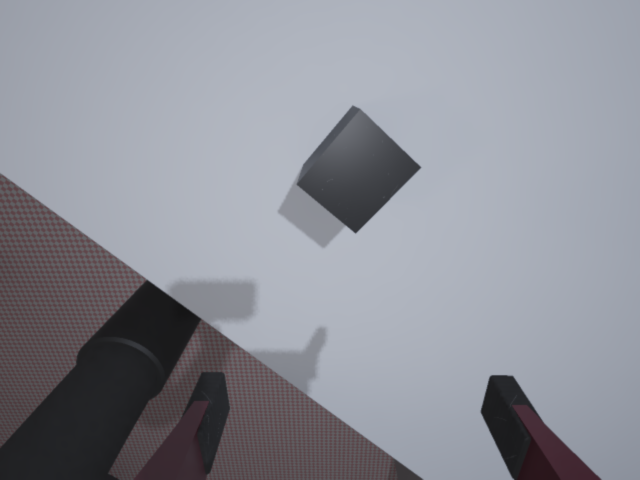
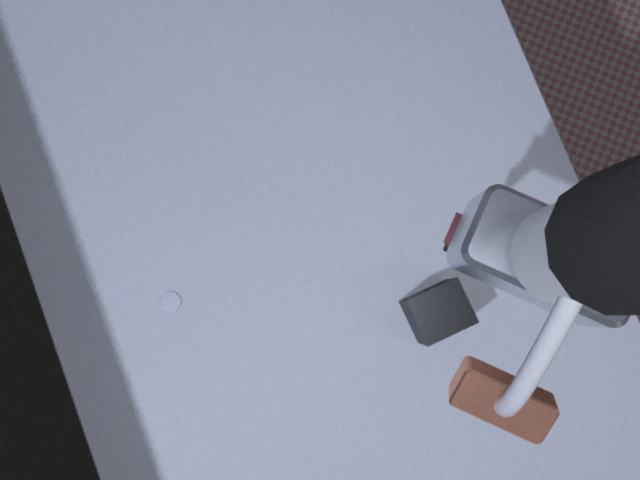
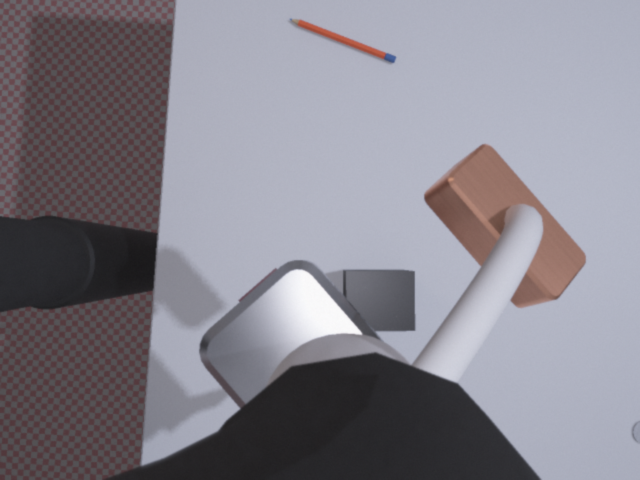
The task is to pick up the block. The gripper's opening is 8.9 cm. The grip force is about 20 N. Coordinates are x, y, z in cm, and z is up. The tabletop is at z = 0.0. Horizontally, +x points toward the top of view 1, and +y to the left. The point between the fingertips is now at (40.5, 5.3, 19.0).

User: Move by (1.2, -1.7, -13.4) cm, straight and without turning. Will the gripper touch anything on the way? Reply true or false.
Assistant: false

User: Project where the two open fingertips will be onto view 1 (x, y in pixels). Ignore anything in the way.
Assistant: (301, 223) and (429, 223)

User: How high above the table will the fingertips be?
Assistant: 5.5 cm
